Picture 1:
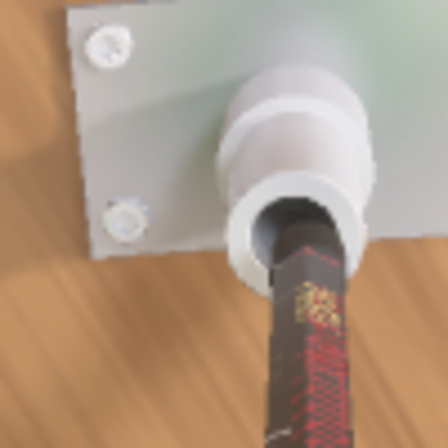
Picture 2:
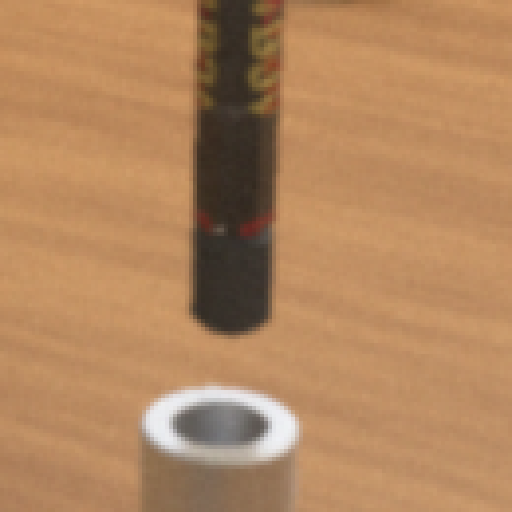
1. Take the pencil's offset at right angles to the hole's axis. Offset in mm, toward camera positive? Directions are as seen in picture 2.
-1.7 mm
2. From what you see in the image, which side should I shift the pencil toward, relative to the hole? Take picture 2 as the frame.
The left
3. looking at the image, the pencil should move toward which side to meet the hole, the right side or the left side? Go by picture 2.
the left side
